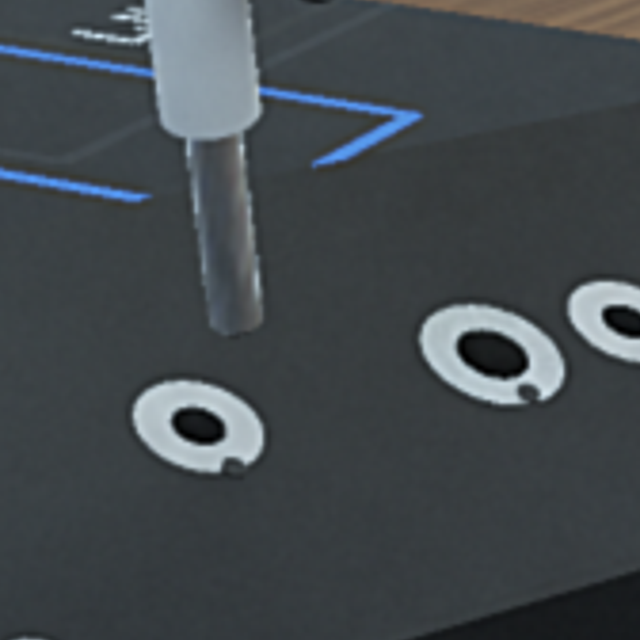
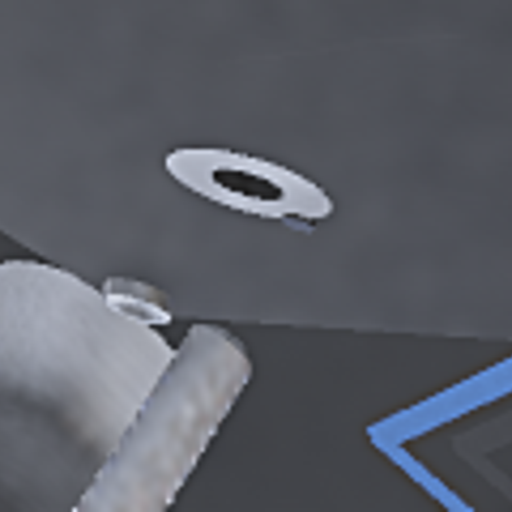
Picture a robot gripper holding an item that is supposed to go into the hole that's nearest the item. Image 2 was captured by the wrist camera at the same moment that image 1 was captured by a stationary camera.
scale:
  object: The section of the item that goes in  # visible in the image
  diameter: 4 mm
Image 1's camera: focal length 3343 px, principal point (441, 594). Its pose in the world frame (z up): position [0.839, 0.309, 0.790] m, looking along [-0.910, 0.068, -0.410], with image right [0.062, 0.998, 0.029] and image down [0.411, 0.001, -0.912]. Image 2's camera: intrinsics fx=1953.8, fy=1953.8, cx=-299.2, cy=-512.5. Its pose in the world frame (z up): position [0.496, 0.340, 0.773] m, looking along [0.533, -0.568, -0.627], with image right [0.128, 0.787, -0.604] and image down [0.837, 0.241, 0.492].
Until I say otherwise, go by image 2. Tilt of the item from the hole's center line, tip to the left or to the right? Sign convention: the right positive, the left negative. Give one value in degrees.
20
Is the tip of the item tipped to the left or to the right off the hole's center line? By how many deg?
Right, 20°
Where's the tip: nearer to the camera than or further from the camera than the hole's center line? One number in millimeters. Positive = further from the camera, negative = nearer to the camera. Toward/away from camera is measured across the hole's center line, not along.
-0.8
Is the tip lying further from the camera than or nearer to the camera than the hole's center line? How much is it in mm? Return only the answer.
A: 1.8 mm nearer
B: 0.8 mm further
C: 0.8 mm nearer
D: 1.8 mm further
C
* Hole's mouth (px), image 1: (198, 426)
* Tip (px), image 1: (237, 326)
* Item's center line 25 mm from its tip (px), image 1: (199, 25)
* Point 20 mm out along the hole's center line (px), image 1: (260, 221)
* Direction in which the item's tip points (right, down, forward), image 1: [0.07, 0.79, 0.62]
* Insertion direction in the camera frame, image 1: [-0.27, 0.70, 0.66]
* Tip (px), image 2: (227, 340)
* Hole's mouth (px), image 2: (247, 183)
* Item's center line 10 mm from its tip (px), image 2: (135, 484)
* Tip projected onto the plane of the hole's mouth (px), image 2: (258, 182)
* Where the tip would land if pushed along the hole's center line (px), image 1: (208, 422)
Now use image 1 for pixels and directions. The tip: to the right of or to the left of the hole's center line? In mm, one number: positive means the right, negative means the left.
0.6
